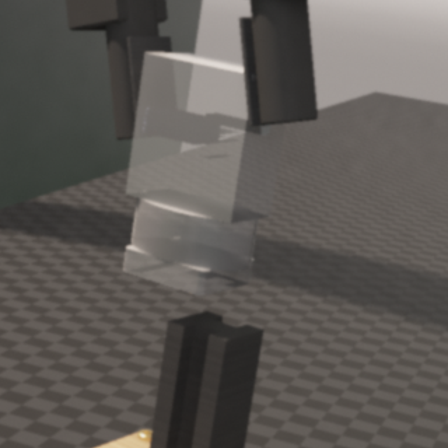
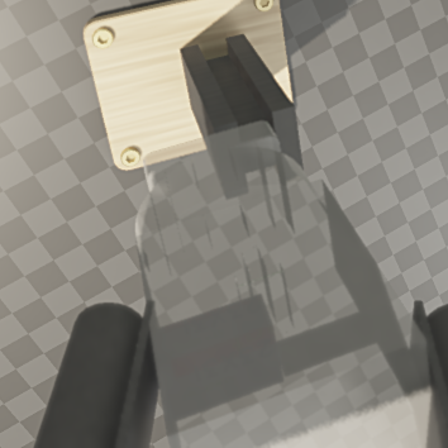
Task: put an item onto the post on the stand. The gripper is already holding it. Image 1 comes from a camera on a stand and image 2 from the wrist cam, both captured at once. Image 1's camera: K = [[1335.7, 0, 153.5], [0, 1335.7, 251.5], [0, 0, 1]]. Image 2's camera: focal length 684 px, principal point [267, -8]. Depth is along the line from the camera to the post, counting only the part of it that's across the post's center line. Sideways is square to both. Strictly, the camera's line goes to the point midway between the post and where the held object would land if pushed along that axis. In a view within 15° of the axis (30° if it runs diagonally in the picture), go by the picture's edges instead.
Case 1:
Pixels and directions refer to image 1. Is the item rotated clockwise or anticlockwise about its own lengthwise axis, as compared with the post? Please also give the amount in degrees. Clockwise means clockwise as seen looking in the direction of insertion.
Anticlockwise, 1 deg

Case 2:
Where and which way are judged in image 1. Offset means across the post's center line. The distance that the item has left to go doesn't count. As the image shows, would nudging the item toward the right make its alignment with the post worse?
No

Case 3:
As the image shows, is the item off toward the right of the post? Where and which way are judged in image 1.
No

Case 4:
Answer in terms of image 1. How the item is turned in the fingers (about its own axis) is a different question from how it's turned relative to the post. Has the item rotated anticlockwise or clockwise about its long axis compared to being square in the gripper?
Anticlockwise

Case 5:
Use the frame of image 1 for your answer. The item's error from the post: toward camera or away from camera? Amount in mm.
Away from camera, 8.2 mm.

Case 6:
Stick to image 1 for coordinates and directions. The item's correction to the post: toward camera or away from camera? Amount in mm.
Toward camera, 8.2 mm.

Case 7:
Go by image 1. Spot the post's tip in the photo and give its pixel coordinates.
[216, 325]

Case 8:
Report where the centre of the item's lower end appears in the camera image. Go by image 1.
[187, 277]

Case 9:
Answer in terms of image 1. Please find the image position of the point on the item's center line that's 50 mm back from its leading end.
[210, 122]

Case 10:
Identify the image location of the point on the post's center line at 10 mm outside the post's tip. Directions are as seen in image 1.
[221, 294]

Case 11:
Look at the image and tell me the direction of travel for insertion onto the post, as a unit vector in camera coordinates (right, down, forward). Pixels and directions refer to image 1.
[-0.14, 0.96, 0.23]

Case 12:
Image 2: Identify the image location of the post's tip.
[260, 153]

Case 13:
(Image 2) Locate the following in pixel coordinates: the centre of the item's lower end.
[217, 190]

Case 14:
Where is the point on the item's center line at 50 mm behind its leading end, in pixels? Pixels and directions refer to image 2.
[277, 350]

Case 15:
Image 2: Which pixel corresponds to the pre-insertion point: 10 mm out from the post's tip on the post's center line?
[271, 173]

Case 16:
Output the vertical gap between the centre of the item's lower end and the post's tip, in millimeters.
11.7 mm

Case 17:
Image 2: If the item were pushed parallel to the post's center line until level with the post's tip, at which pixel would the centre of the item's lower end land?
[207, 165]

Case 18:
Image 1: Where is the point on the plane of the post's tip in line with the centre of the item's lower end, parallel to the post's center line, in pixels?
[181, 312]
